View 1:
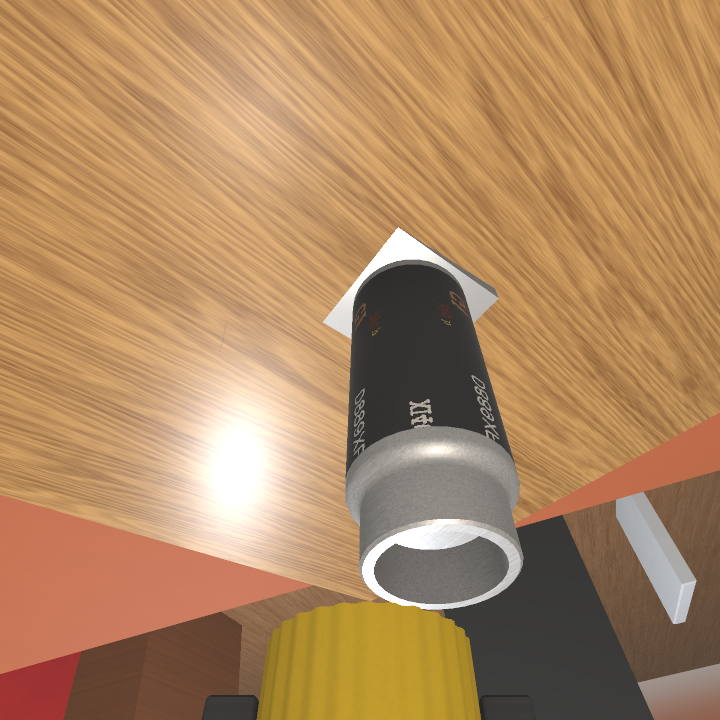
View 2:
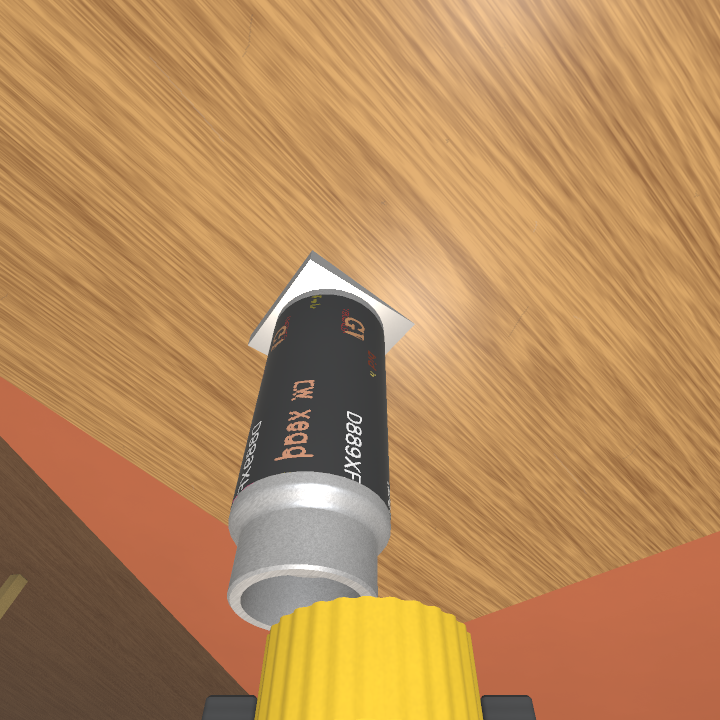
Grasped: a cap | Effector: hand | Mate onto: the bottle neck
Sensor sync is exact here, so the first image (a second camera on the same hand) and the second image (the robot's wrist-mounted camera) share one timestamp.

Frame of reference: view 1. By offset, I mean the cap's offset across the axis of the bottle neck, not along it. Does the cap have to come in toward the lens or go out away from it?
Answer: in

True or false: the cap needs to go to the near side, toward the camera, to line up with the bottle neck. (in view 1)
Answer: True

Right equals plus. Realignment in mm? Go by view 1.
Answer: 16.2 mm

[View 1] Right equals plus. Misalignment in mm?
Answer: -16.2 mm
